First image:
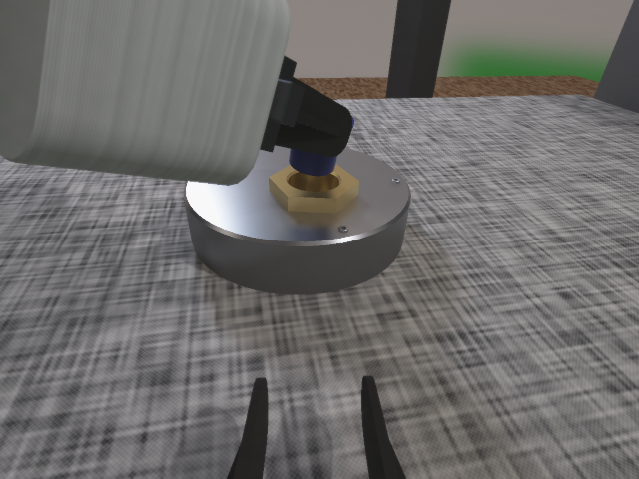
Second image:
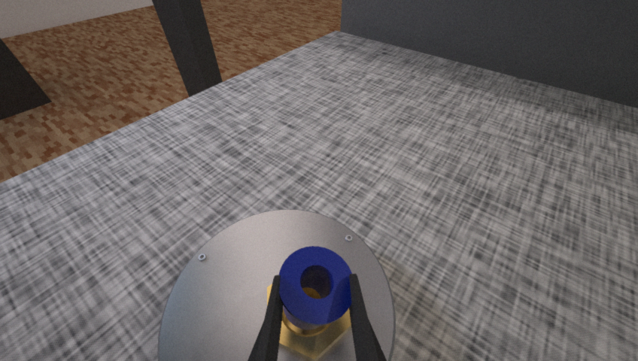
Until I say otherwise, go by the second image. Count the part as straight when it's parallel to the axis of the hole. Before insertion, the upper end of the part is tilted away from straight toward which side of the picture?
Right

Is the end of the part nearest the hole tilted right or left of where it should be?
left

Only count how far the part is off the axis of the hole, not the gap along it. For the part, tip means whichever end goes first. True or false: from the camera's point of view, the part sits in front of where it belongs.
True
